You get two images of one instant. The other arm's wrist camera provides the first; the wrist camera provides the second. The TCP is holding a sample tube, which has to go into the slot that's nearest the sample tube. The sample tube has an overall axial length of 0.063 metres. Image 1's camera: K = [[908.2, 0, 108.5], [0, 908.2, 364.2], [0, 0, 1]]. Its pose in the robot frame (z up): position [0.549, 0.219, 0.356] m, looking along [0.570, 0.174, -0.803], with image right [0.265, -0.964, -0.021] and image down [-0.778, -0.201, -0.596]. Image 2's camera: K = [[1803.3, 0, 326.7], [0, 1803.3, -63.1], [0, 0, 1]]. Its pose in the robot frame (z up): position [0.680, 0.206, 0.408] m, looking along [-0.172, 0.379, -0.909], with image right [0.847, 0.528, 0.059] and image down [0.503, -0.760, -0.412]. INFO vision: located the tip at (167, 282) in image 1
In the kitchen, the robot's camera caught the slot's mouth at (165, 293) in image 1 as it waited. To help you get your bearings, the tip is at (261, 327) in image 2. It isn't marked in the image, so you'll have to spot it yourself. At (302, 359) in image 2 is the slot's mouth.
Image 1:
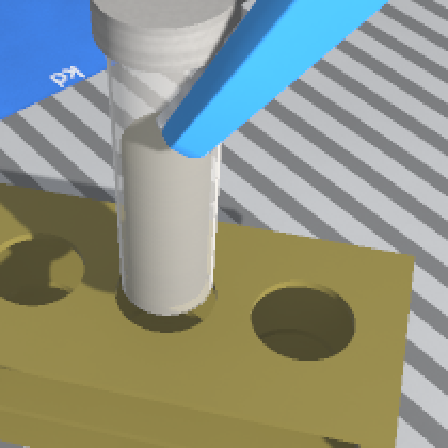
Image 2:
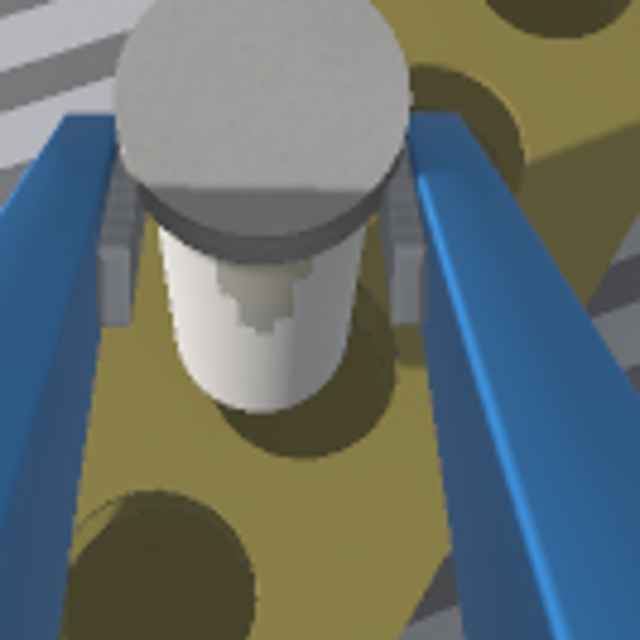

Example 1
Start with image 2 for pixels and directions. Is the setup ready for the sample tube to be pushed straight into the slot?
Not yet. Tilt the sample tube's upper end 3° down in the image, pivoting on its tip. Move the sample tube 4.5 mm right and 1.5 mm down in the image. Then guide it straight in.
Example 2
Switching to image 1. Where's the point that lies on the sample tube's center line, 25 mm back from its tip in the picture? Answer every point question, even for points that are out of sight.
(166, 187)
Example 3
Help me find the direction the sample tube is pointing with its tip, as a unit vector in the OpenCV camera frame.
[0.06, 0.56, 0.82]
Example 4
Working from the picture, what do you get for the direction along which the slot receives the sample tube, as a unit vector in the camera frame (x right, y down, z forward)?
[0.02, 0.60, 0.80]
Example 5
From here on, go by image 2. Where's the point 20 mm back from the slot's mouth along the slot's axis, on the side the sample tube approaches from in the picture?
(312, 317)
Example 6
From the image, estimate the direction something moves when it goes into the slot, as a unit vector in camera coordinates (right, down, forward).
[-0.06, 0.41, 0.91]
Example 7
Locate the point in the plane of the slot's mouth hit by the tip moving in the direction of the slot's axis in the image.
(259, 344)
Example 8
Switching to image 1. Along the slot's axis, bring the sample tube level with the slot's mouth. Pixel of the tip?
(165, 311)
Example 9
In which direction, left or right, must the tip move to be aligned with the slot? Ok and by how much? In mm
left, 0.2 mm
